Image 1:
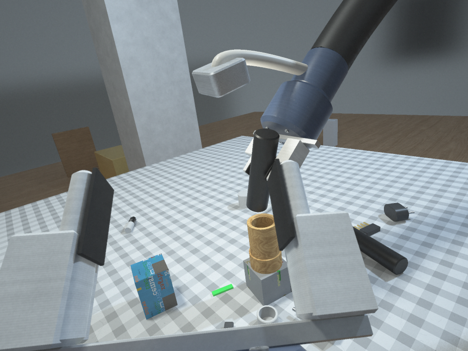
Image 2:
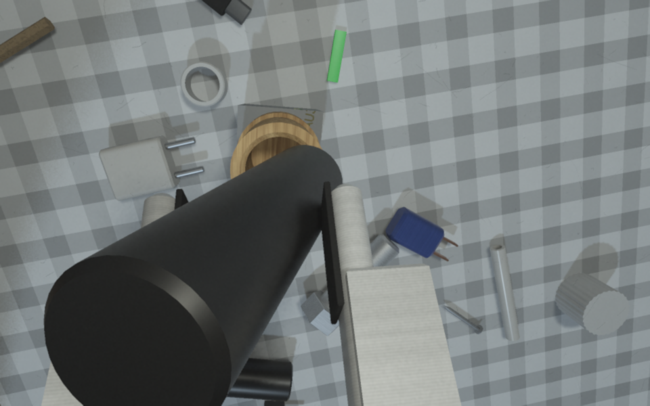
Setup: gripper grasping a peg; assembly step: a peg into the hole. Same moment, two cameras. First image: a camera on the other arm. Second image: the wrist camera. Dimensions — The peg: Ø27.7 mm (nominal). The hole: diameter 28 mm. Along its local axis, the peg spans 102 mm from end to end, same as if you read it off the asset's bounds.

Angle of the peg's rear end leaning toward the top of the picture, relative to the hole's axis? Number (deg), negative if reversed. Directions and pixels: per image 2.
-1
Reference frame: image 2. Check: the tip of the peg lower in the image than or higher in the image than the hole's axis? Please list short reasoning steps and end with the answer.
Tip at [306, 181], hole at [279, 171]
Gap along the axis ≈ 18.2 mm
Pushed straight in, it lands at [303, 172]
Its miss has a component of 1.7 px toward the bottom of the picture
Scale that way ≈ 2.41 px/mm
Offset = 1.7 / 2.41 = 0.7 mm
So: lower
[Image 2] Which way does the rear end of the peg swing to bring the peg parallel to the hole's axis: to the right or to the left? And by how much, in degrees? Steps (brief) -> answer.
Tip at [306, 181]
50 mm back along its center line: [260, 226]
If it were straight, that would be at [319, 222]
The difference has a component of 58.5 px to the left
At about 4.0 px/mm, that's 58.5 / 4.0 = 14.6 mm
Its rear end leans asin(14.6 / 50) = 17° that way, so its tip points to the right
So: right, 17°
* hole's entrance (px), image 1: [262, 221]
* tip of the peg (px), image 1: [256, 205]
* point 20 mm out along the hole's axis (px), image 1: [260, 207]
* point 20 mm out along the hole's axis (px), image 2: [279, 181]
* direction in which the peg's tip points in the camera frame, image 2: [0.19, -0.28, 0.94]
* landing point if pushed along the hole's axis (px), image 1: [258, 218]
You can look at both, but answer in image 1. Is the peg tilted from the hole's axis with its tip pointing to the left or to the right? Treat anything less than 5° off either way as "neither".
left
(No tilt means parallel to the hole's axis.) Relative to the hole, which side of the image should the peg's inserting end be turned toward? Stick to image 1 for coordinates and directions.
Right
